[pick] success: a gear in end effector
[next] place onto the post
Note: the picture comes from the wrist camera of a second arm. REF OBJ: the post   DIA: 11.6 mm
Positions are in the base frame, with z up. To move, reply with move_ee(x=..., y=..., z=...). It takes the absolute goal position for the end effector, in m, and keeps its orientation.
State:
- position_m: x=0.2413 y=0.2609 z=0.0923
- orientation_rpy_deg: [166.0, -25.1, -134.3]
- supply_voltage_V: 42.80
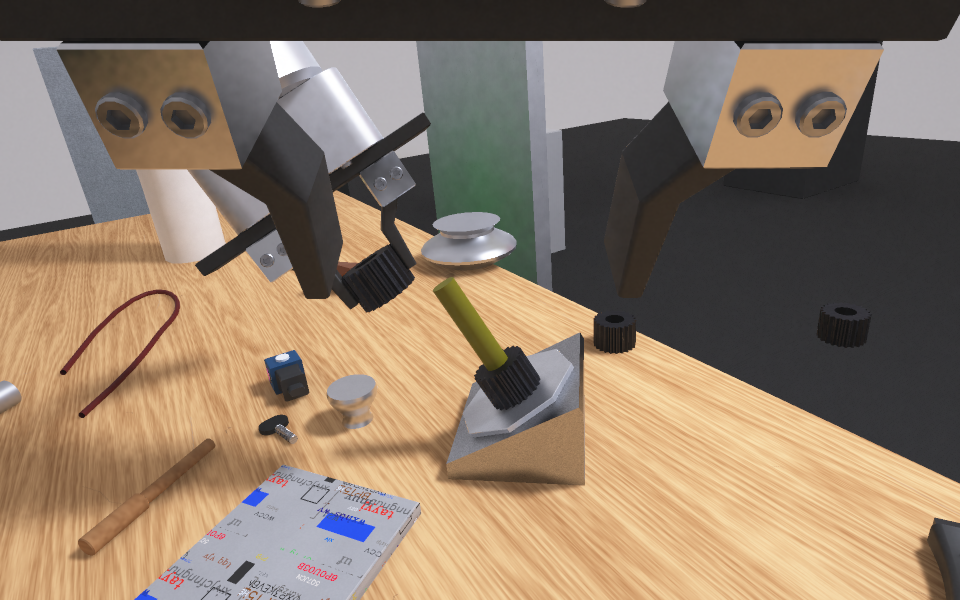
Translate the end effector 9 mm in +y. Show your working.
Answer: Now at x=0.2413 y=0.2609 z=0.0923
Move by x=0.0000 y=0.0090 z=0.0000
x: 0.2413 + 0.0000 = 0.2413
y: 0.2609 + 0.0090 = 0.2699
z: 0.0923 + 0.0000 = 0.0923
Final answer: move_ee(x=0.2413, y=0.2699, z=0.0923)
